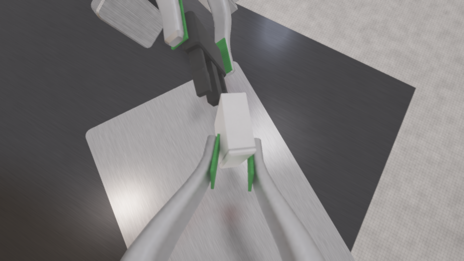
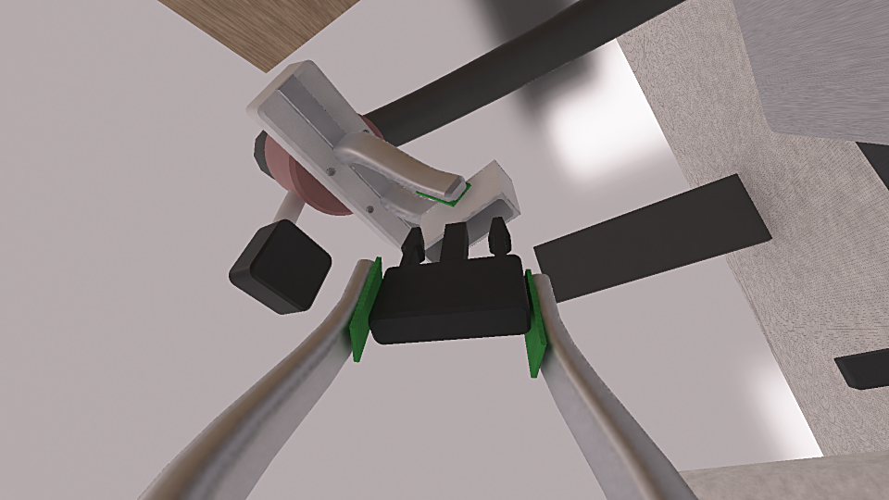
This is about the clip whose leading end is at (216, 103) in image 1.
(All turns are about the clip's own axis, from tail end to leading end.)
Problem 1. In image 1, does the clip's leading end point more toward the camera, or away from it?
toward

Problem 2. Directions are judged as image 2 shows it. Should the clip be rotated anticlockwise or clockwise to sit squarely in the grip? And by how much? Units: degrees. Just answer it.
clockwise, 13°

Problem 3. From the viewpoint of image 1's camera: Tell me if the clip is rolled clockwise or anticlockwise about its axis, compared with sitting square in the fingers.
clockwise
